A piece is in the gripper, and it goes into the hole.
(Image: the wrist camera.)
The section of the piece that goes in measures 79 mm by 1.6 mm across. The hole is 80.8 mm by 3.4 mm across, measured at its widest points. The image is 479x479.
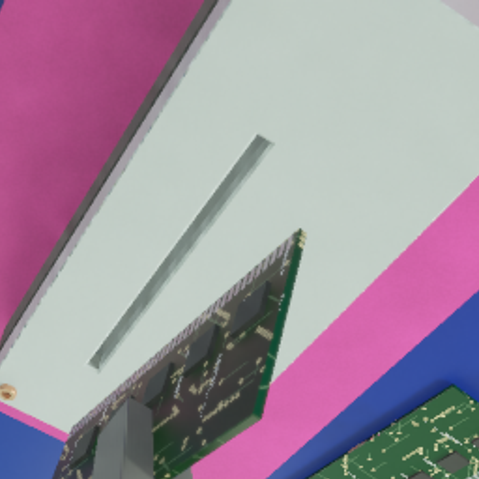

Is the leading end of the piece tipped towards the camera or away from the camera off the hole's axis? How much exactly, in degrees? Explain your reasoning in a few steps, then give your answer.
If it were straight, the piece would be seen about 43° from end-on
It's seen about 49° from end-on
Its rear end leans 49 - 43 = 6° away from the camera, so its leading end points towards the camera
Answer: 6 deg towards
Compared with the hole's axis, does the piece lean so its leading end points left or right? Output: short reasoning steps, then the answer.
Leading end at [170, 345]
10 mm back along its center line: [157, 384]
If it were straight, that would be at [162, 381]
The difference has a component of 4.6 px left
At about 5.43 px/mm, that's 4.6 / 5.43 = 0.8 mm
Its rear end leans asin(0.8 / 10) = 5° that way, so its leading end points right
Answer: right
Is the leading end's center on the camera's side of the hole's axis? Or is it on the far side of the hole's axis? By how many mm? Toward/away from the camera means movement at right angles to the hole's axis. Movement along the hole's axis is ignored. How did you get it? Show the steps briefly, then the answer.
Leading end at [170, 345], hole at [167, 268]
Gap along the axis ≈ 43.3 mm
Pushed straight in, it lands at [198, 211]
Its miss has a component of 62.7 px towards the camera
Scale that way ≈ 3.59 px/mm
Offset = 62.7 / 3.59 = 17.5 mm
Answer: 17.5 mm to the camera's side
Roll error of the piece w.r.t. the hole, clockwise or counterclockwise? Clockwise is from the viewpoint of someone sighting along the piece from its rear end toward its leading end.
clockwise
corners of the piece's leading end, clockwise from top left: [75, 423], [292, 233], [300, 238], [81, 427]
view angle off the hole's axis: 39 deg
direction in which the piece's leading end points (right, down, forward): [0.25, -0.78, 0.57]
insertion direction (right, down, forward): [0.15, -0.75, 0.65]
